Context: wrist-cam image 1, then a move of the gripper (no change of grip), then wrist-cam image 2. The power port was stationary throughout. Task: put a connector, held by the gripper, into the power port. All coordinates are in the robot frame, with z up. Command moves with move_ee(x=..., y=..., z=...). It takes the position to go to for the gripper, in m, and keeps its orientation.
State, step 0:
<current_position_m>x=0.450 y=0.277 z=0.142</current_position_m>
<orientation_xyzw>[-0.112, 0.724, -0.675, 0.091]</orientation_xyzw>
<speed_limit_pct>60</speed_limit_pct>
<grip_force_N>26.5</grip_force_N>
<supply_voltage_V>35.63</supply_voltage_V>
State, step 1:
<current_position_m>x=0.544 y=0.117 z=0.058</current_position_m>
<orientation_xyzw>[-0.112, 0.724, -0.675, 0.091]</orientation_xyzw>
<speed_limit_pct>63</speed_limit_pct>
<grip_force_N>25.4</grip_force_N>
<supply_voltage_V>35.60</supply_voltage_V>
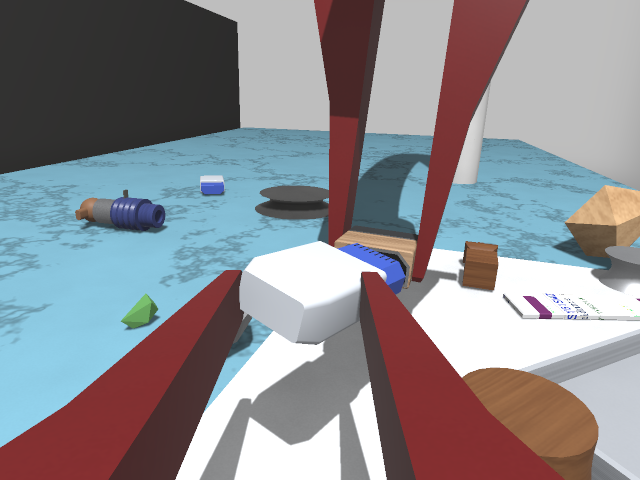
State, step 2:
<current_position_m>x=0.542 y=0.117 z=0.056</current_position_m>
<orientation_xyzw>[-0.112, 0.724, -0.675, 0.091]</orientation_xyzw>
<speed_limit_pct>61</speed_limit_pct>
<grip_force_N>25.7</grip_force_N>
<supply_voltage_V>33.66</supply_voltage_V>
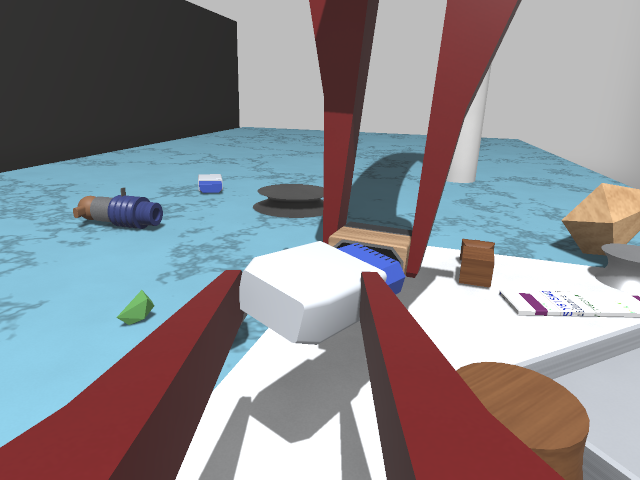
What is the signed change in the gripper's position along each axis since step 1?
x=-0.002 y=0.000 z=-0.002
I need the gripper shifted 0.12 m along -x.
move_ee(x=0.422, y=0.117, z=0.056)
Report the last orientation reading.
[-0.112, 0.724, -0.675, 0.091]
